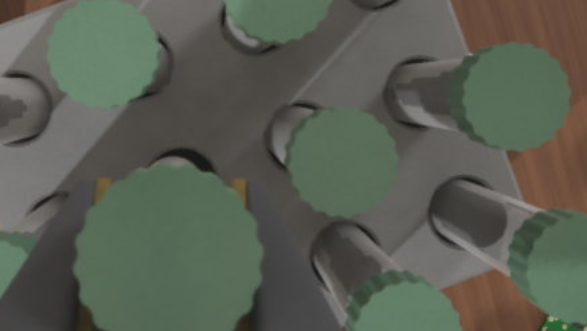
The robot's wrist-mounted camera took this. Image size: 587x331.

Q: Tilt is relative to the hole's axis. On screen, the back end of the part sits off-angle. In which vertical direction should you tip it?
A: Down

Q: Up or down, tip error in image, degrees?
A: Down 4°

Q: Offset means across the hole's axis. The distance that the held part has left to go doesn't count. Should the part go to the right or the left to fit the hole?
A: It should go to the right.

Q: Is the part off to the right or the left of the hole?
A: It's off to the left.

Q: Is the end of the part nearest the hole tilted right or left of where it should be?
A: left
